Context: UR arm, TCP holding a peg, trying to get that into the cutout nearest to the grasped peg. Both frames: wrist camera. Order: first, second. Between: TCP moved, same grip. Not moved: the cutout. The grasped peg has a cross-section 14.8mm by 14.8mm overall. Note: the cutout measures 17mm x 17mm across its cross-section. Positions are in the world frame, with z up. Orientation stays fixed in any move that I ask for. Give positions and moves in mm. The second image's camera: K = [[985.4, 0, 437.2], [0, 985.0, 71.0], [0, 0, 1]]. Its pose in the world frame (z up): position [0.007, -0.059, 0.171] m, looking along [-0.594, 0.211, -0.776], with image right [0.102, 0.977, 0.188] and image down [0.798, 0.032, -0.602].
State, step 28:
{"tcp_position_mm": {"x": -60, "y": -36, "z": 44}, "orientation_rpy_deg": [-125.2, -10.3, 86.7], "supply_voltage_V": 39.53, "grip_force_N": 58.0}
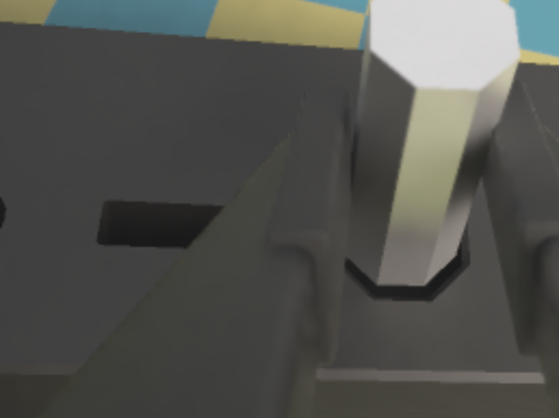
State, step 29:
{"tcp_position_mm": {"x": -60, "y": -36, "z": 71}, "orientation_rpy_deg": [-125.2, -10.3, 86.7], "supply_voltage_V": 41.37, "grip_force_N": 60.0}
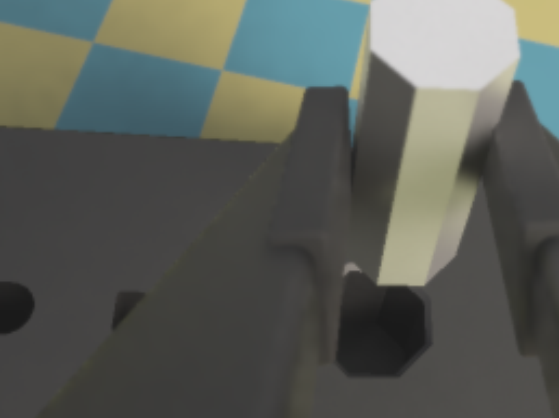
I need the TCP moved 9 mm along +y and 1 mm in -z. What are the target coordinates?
{"x": -60, "y": -27, "z": 70}
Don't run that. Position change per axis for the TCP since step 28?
{"x": 0, "y": 0, "z": 27}
